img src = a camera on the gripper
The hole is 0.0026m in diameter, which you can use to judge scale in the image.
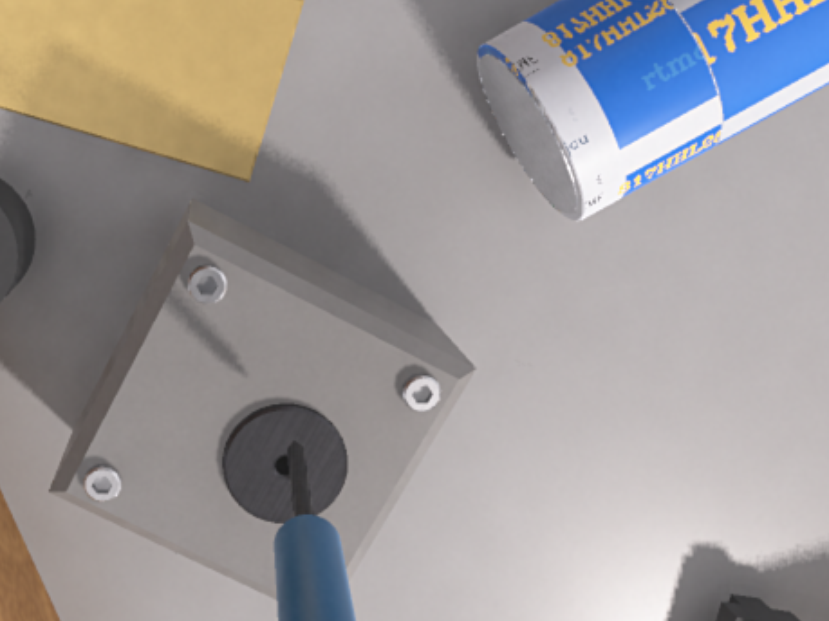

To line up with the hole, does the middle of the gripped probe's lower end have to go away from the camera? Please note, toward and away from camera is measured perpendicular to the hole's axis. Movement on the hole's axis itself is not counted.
Yes
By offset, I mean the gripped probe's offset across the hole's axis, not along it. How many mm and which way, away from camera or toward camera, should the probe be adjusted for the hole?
5.1 mm away from the camera.
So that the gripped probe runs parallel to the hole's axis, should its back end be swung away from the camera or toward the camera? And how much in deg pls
Toward, 1 degree
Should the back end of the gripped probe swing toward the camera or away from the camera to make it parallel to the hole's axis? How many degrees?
Toward, 1 degree
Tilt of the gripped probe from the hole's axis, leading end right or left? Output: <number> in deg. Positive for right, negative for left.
2
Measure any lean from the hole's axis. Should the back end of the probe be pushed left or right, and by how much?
Right, 2°
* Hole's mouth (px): (285, 466)
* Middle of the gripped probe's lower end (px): (294, 441)
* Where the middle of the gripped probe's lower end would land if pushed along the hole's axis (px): (291, 426)
